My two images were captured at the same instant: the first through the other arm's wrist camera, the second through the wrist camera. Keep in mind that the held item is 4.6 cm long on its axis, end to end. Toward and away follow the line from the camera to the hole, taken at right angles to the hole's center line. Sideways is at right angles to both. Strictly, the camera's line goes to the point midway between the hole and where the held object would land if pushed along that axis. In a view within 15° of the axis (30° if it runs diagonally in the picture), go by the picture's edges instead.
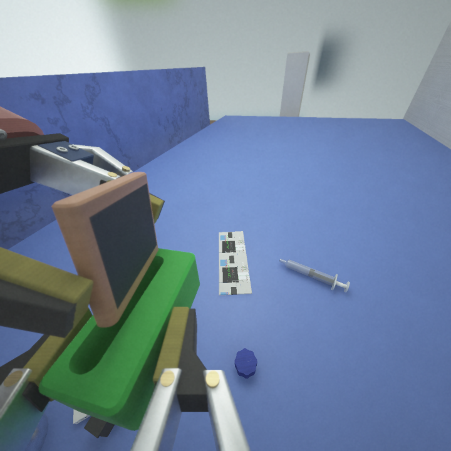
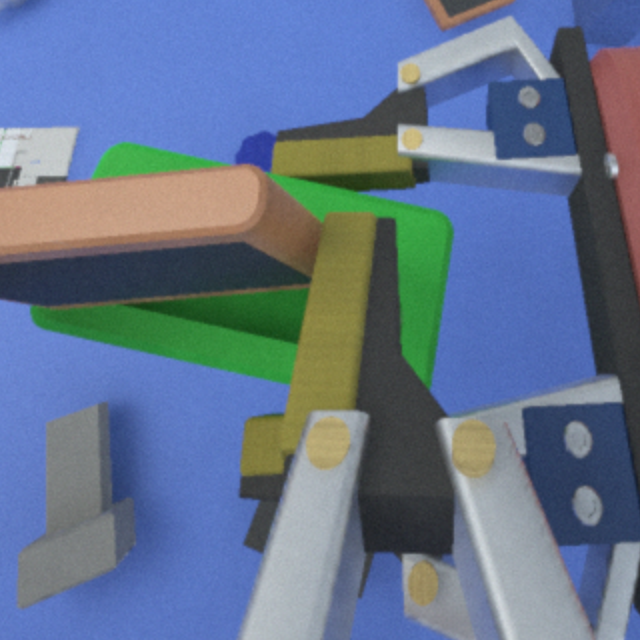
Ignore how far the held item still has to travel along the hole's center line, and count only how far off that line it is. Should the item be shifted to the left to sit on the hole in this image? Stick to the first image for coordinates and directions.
Yes

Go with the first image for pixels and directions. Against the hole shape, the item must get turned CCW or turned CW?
CW

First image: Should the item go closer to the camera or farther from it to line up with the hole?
Closer

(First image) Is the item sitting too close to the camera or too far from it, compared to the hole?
Too far

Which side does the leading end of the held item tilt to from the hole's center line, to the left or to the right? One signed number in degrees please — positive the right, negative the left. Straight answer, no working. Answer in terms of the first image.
-9

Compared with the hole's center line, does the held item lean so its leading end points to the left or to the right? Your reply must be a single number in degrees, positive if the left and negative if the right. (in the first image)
9

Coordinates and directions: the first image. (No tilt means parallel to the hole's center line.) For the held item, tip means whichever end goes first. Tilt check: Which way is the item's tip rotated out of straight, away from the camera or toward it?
The tip is rotated 8° toward the camera.

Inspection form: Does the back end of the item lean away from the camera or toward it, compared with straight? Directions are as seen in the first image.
The back end leans 8° away from the camera.
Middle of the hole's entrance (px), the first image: (127, 299)
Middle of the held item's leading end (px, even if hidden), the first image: (135, 278)
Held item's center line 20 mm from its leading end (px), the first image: (127, 242)
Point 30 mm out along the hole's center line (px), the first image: (100, 254)
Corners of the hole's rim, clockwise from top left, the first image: (148, 254), (166, 257), (89, 377), (62, 369)
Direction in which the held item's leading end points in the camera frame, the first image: [-0.01, 0.91, 0.41]
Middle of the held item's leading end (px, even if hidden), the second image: (198, 273)
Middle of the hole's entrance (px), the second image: (247, 294)
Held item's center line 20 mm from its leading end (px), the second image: (144, 254)
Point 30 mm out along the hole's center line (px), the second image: (216, 276)
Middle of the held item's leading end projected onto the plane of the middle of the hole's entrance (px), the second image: (205, 277)
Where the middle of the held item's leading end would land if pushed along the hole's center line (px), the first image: (139, 285)
